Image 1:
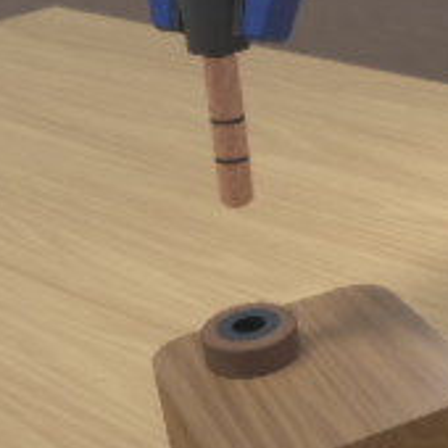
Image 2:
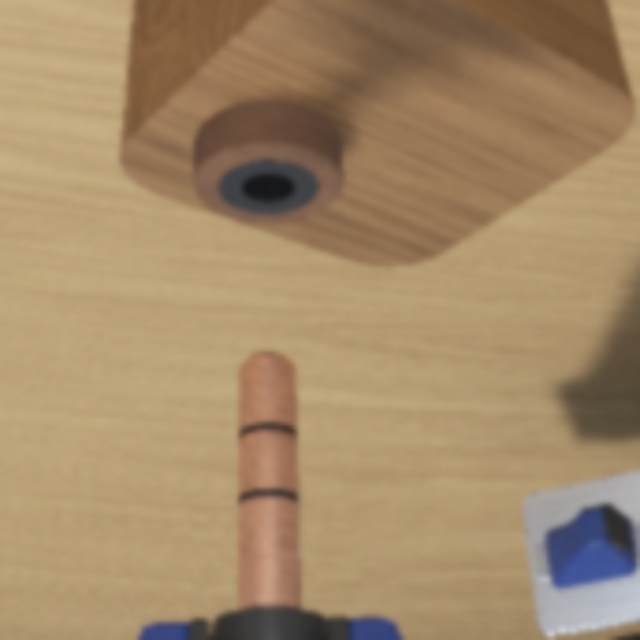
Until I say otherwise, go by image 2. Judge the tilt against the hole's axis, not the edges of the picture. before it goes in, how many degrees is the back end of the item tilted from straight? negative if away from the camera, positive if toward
+3.2°
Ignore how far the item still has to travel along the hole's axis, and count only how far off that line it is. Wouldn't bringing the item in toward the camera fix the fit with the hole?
No
